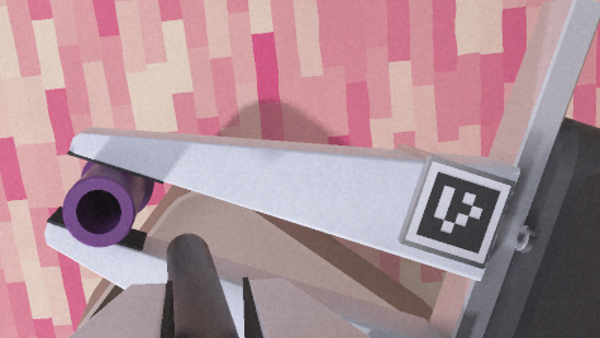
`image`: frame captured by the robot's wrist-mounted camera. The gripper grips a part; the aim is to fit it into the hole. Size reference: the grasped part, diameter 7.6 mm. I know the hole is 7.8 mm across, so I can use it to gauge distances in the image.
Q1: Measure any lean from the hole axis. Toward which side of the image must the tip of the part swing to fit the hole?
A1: Right
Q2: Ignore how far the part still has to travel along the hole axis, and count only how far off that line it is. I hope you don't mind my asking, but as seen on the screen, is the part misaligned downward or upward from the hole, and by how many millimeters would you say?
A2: Downward, 7.5 mm
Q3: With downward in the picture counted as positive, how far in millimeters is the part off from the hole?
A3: +7.5 mm
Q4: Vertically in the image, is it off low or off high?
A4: Low
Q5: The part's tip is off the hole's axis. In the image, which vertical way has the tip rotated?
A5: Down
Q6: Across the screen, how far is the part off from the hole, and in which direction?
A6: 15.3 mm to the right
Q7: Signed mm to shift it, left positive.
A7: 15.3 mm
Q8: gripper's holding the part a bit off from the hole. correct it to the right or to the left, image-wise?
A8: to the left
